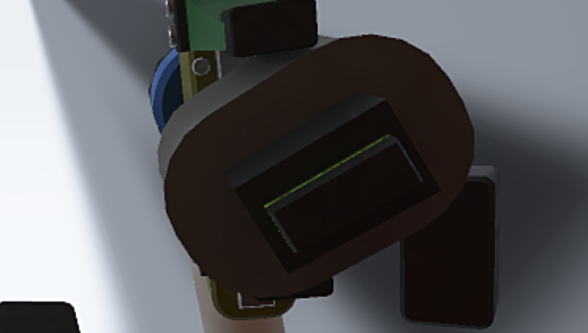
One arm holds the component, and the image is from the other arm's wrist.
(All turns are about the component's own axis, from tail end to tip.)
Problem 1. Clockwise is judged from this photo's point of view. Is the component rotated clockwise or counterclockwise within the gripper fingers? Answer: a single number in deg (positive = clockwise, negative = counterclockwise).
-26
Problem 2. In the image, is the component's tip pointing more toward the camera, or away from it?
Toward
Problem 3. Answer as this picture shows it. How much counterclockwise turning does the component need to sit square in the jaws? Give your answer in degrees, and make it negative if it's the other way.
-26
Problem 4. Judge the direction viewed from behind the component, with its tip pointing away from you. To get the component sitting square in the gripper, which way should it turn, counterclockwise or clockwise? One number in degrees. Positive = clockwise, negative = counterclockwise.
-26
